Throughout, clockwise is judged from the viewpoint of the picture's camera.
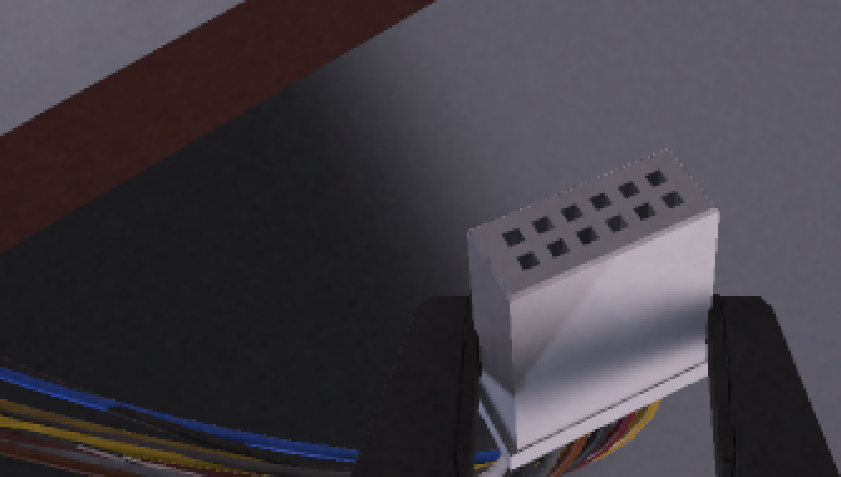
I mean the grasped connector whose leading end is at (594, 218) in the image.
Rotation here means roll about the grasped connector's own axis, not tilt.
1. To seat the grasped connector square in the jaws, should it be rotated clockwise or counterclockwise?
Clockwise
